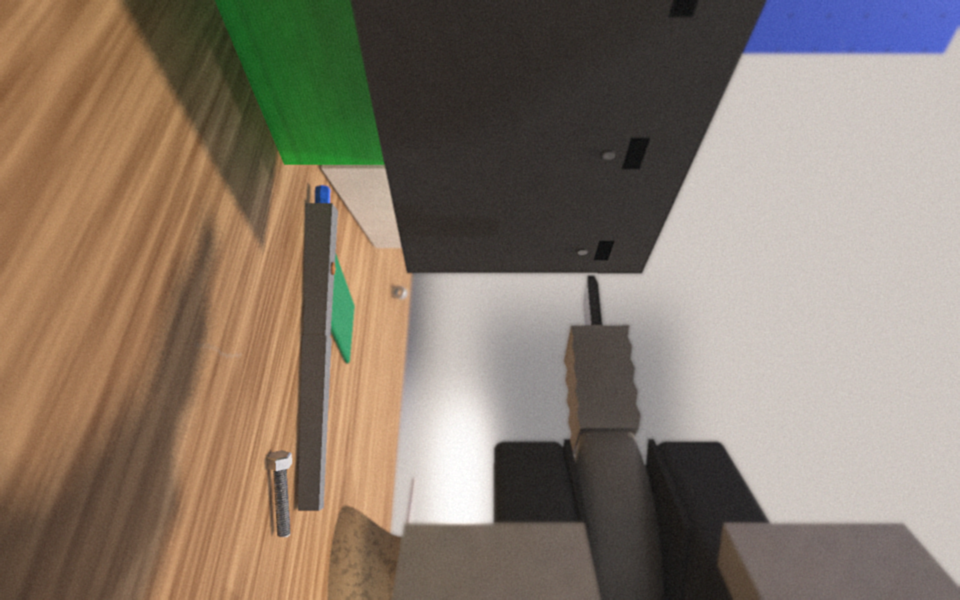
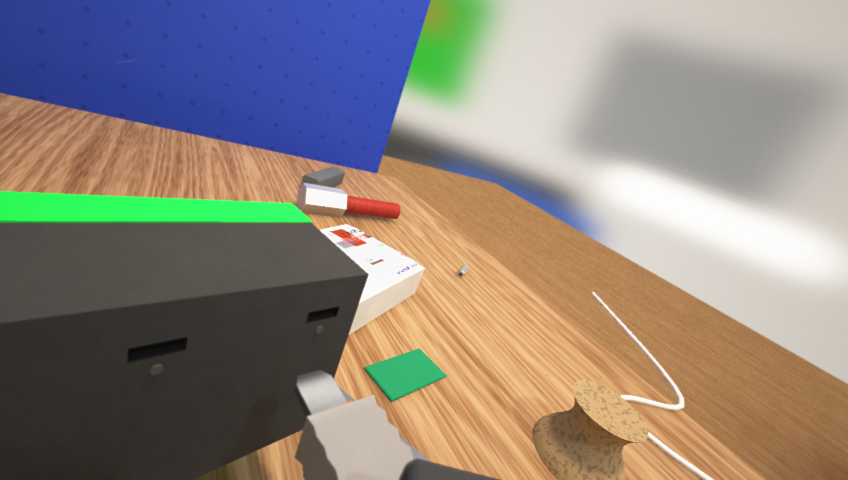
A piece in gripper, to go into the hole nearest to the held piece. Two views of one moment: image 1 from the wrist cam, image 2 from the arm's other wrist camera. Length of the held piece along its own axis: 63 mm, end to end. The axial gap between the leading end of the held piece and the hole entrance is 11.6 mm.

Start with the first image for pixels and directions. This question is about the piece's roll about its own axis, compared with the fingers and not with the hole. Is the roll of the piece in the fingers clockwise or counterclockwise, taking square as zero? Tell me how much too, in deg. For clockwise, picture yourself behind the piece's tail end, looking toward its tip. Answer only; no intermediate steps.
1° counterclockwise
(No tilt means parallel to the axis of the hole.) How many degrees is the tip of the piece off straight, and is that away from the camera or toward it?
6°, away from the camera
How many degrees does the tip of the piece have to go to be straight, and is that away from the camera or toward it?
6°, toward the camera
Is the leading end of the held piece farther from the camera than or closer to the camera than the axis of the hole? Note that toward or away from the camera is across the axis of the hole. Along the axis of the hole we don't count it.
Closer
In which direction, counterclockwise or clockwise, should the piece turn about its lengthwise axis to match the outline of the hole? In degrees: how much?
1° clockwise
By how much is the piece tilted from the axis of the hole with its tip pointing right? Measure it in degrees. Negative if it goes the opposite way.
-1
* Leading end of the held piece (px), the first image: (589, 282)
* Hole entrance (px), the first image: (603, 250)
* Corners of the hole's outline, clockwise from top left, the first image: (599, 240), (614, 240), (608, 260), (593, 260)
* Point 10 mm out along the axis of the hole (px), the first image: (607, 295)
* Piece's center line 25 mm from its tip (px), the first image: (601, 407)
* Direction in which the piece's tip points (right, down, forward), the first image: [0.00, -0.86, 0.52]
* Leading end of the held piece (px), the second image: (308, 375)
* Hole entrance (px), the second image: (323, 314)
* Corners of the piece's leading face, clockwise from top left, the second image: (297, 375), (320, 369), (319, 374), (296, 380)
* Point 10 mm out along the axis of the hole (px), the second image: (346, 341)
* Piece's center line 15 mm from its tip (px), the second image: (341, 434)
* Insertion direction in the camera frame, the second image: [-0.67, -0.47, 0.57]
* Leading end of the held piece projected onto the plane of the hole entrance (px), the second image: (283, 340)
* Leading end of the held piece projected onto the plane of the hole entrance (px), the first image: (585, 228)
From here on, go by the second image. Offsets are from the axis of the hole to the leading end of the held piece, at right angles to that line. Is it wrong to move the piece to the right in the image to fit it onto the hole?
No
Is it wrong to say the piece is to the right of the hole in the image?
Yes
